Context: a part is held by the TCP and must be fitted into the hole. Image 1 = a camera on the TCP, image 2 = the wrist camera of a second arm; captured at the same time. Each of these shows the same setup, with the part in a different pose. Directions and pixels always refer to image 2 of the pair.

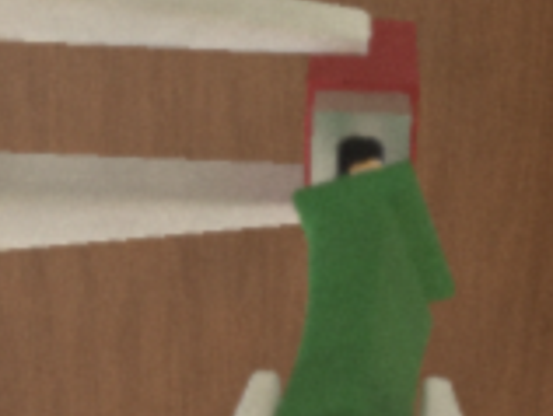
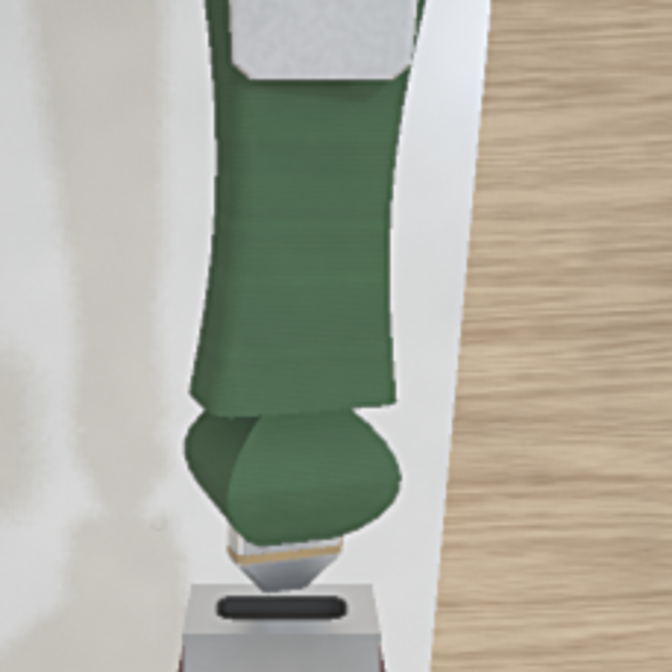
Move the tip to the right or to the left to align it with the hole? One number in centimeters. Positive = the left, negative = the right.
0.0

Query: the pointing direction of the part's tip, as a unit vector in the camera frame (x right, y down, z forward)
[-0.05, 0.88, 0.47]

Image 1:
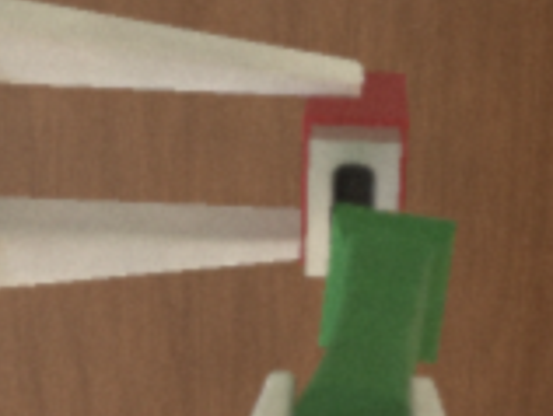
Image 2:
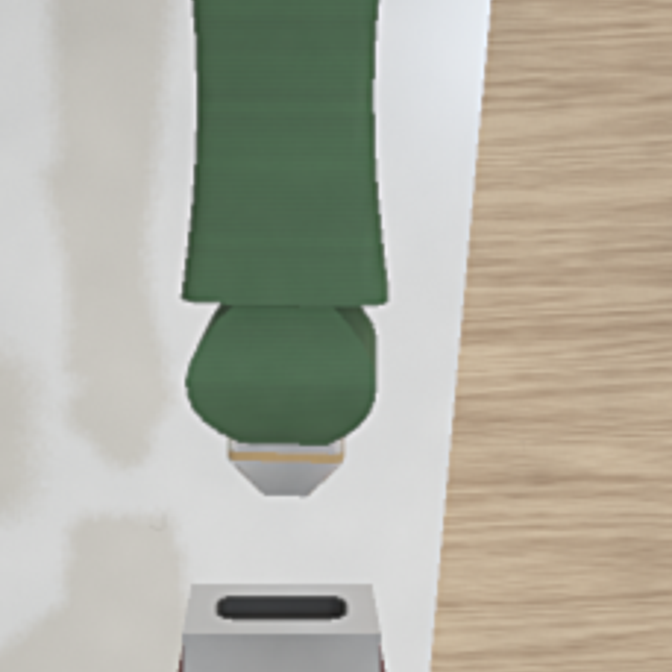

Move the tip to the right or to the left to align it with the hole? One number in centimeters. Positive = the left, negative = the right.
+0.1

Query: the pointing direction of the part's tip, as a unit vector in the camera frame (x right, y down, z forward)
[0.00, 0.87, 0.50]

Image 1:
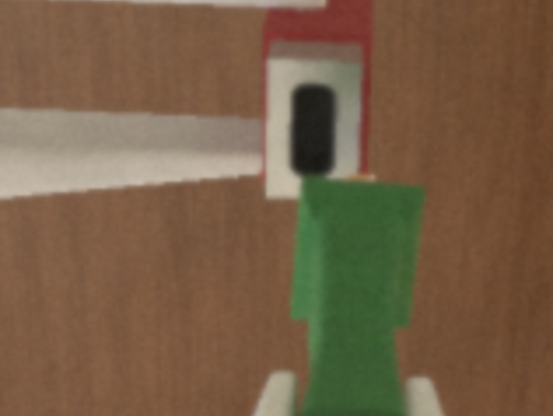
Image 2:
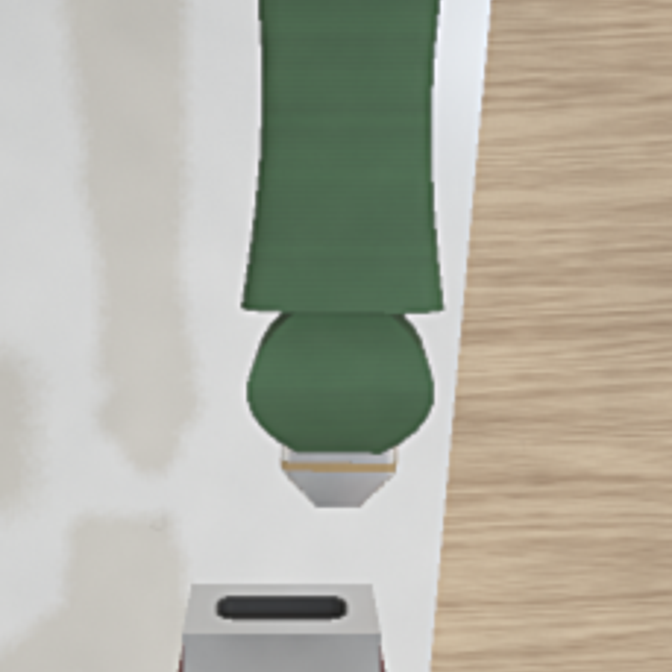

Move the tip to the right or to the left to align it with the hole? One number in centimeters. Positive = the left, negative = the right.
+0.7

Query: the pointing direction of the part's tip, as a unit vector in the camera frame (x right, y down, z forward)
[0.00, 0.91, 0.42]

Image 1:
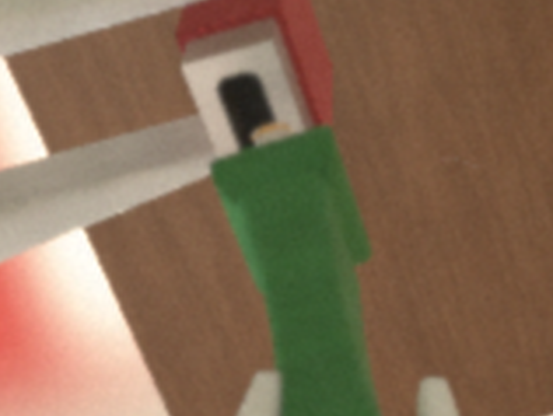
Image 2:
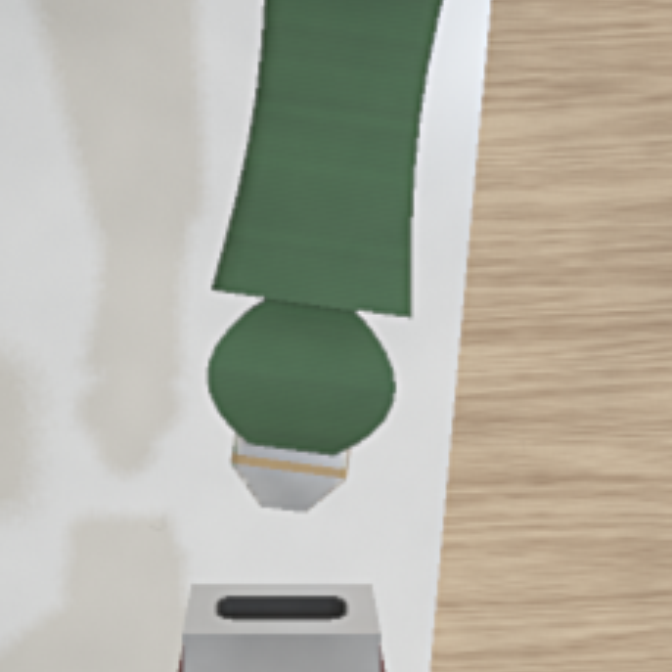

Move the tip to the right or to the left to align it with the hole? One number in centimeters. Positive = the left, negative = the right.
0.0

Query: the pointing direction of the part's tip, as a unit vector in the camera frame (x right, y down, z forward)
[-0.13, 0.94, 0.31]

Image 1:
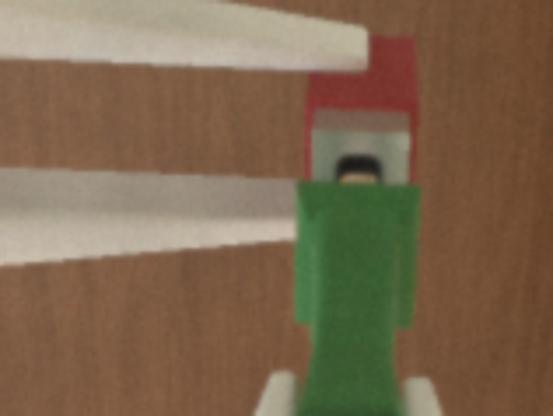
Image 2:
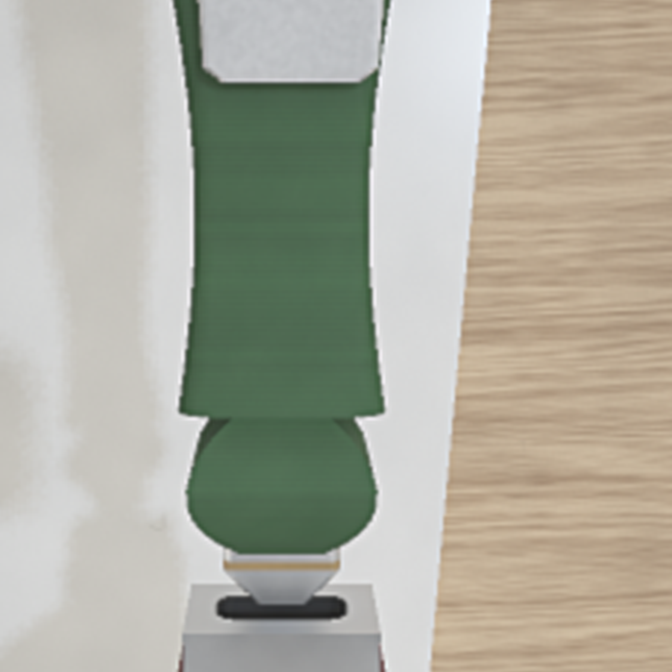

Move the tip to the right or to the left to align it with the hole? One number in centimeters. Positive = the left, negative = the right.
0.0

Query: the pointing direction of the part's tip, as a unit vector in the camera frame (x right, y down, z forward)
[0.00, 0.91, 0.42]

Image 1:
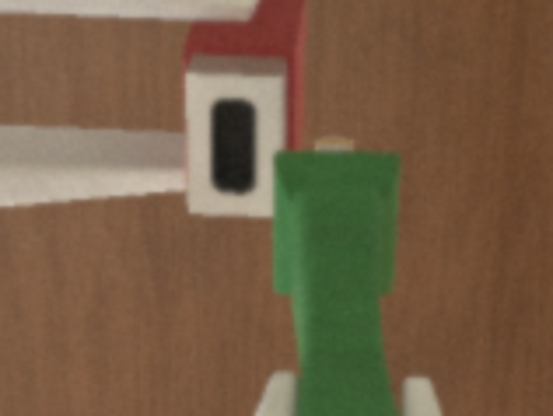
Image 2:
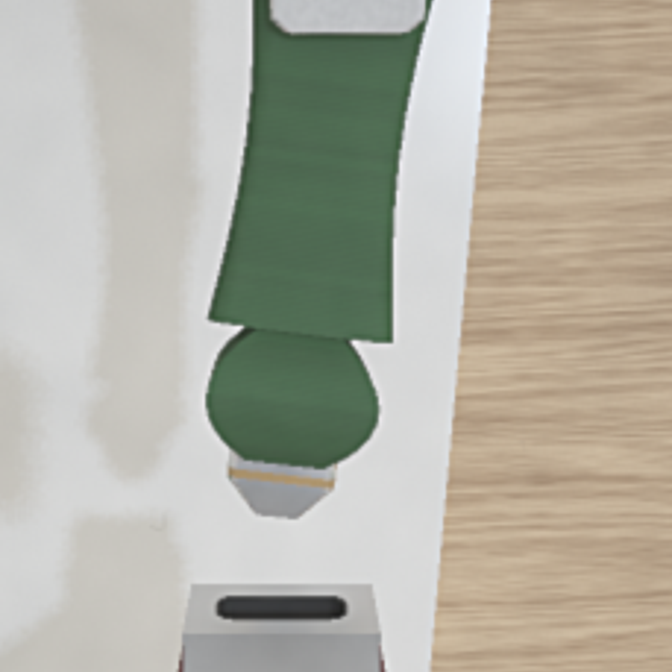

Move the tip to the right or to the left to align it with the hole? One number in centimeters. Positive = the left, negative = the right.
-0.1

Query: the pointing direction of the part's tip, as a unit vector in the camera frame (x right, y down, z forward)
[-0.12, 0.92, 0.37]
